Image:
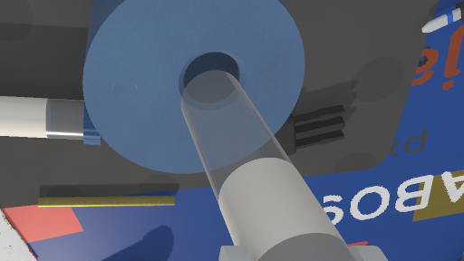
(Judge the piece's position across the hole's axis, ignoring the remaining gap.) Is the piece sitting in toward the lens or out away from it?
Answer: in
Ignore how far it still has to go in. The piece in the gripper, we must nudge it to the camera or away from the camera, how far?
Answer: Away from the camera, 7.2 mm.
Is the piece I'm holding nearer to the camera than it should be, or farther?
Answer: It's nearer than it should be.
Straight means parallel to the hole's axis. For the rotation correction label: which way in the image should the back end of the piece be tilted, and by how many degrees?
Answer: Left, 7°
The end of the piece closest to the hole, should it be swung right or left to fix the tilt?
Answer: It should be swung right.
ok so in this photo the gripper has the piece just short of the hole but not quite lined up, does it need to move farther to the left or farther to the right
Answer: farther to the right
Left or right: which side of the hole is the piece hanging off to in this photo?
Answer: left
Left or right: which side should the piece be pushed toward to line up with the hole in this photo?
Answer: right
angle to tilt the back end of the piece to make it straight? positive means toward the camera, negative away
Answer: -6°
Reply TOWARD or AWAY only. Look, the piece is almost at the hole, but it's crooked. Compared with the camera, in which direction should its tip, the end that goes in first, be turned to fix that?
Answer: TOWARD
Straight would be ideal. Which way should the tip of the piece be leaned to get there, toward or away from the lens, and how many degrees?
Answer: Toward the lens, 6°
